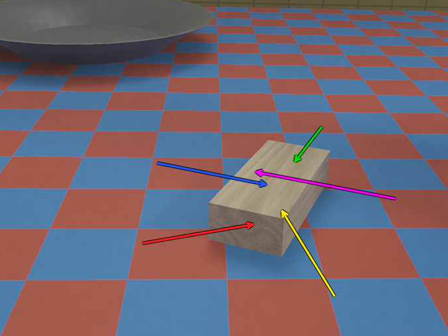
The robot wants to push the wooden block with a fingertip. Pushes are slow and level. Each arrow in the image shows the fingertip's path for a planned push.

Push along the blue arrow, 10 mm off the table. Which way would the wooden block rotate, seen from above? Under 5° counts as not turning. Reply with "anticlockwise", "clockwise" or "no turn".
no turn
